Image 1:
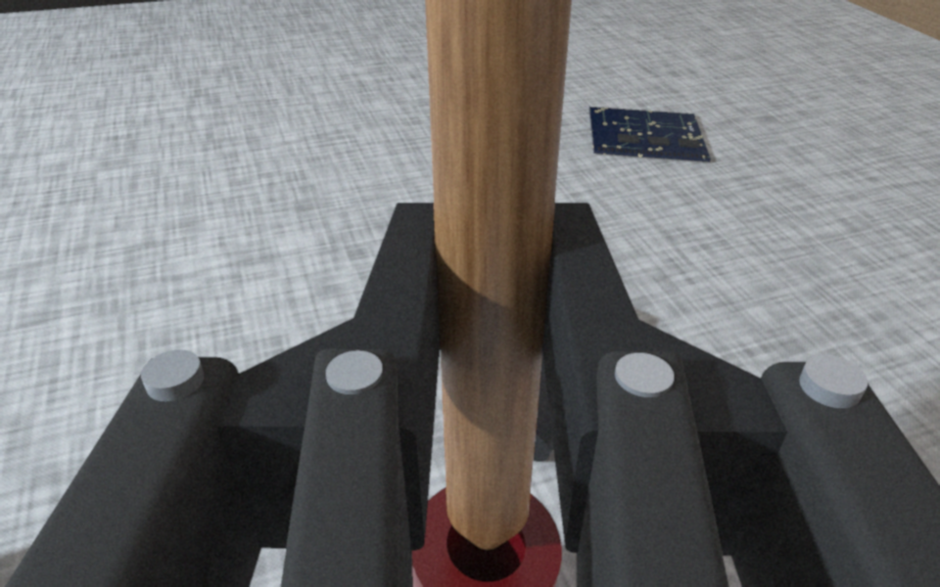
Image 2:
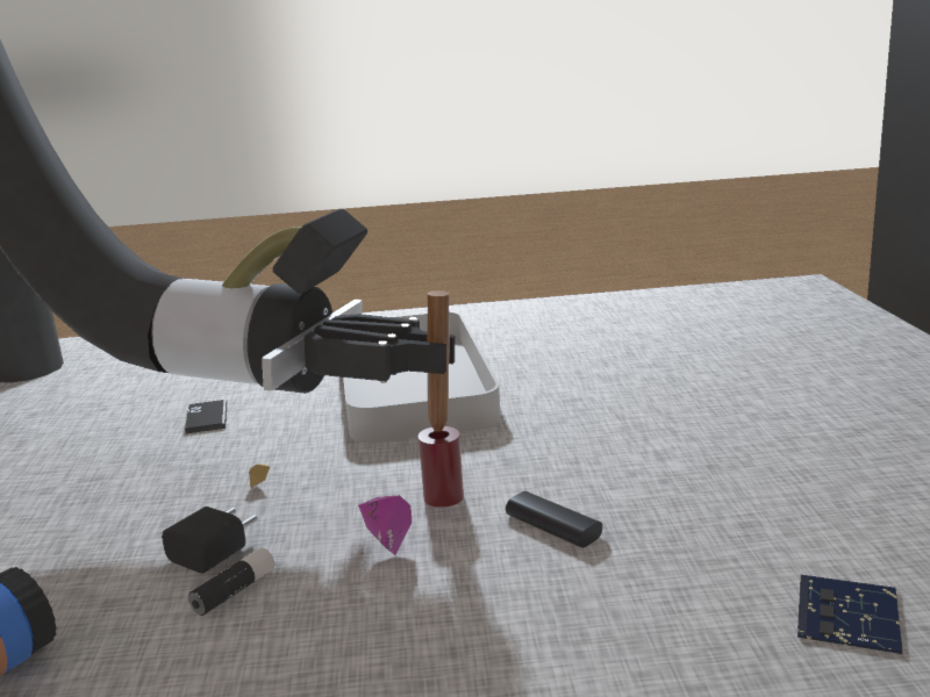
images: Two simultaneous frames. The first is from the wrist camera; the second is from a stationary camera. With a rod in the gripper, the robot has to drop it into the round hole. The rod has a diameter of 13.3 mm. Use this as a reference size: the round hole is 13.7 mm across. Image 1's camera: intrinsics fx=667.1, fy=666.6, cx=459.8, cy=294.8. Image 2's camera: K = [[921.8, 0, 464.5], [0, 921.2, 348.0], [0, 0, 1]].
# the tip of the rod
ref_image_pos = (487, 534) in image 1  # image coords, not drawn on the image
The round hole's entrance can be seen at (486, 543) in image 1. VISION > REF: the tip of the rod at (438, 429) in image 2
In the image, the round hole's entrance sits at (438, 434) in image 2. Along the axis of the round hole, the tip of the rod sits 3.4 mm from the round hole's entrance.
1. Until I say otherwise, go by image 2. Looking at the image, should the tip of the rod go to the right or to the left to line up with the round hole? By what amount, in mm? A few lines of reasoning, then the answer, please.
Tip at (438, 429), round hole at (438, 434)
Gap along the axis ≈ 3.4 mm
Pushed straight in, it lands at (438, 434)
Its miss has a component of 0.3 px to the left
Scale that way ≈ 1.59 px/mm
Offset = 0.3 / 1.59 = 0.2 mm
So: 0.2 mm right

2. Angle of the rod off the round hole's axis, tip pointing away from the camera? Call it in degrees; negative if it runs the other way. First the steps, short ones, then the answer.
If it were straight, the rod would be seen about 66° from end-on
It's seen about 67° from end-on
Its tail end leans 67 - 66 = 1° further from the camera, so its tip points nearer to the camera
So: -1

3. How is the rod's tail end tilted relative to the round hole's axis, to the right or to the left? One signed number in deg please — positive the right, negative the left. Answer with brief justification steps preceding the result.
Tip at (438, 429)
50 mm back along its center line: (438, 354)
If it were straight, that would be at (432, 355)
The difference has a component of 6.0 px to the right
At about 1.64 px/mm, that's 6.0 / 1.64 = 3.7 mm
Its tail end leans asin(3.7 / 50) = 4° that way, so its tip points to the left
So: +4
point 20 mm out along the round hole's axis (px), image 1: (493, 477)
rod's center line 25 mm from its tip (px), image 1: (489, 436)
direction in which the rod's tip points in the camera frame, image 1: [0.01, 0.79, 0.61]
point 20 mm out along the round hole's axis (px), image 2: (436, 405)
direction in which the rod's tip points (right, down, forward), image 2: [-0.01, 0.95, 0.31]
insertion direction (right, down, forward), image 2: [0.06, 0.94, 0.33]
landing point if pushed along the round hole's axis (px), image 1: (486, 544)

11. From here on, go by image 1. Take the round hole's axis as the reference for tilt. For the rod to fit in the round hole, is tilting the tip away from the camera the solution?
Yes

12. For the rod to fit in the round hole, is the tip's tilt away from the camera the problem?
No
